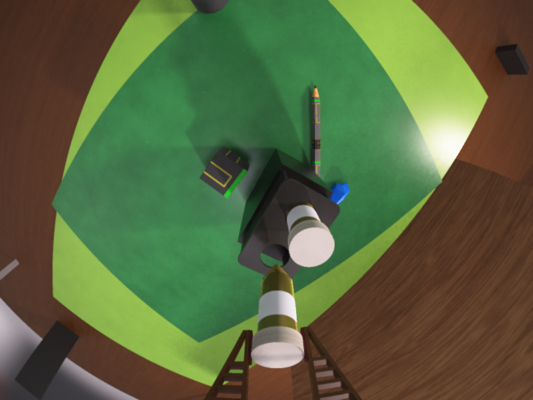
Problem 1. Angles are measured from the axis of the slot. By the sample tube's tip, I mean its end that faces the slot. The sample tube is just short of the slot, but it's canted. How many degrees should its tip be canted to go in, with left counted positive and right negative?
+1.7°
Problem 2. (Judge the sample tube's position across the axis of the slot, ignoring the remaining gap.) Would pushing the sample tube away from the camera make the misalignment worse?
Yes
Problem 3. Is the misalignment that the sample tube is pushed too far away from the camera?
Yes
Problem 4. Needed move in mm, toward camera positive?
1.8 mm
